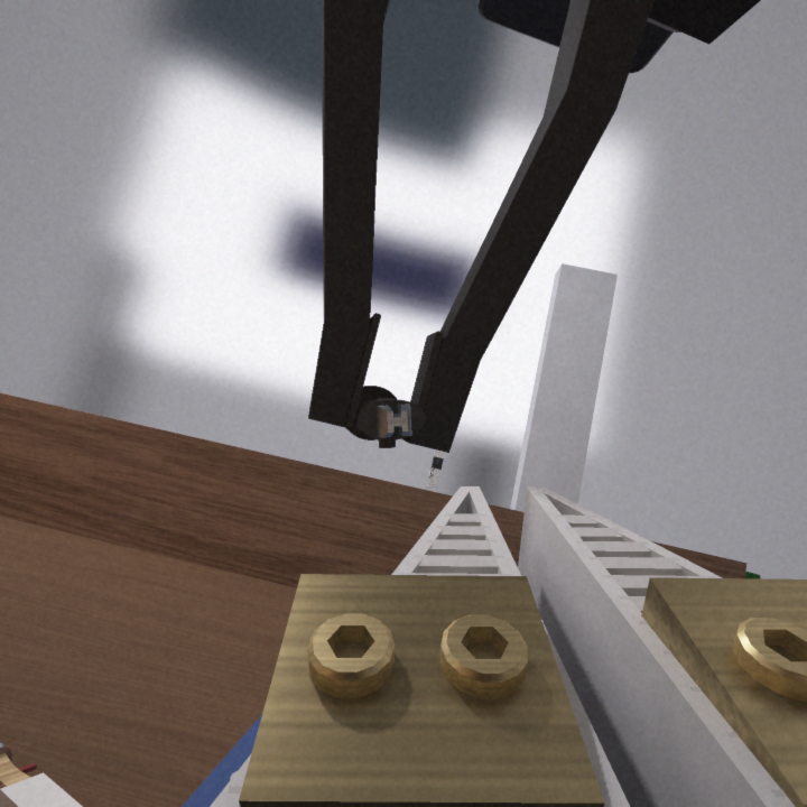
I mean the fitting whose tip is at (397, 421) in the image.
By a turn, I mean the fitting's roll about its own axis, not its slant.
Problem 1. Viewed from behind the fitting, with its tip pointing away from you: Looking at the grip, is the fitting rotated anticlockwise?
No

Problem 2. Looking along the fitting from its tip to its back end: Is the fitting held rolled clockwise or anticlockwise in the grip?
Anticlockwise

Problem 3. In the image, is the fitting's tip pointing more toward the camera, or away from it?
Toward

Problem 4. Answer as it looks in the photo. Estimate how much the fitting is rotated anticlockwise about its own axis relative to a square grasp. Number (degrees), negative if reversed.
17

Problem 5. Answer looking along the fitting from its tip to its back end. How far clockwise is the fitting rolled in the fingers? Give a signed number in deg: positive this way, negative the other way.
-17
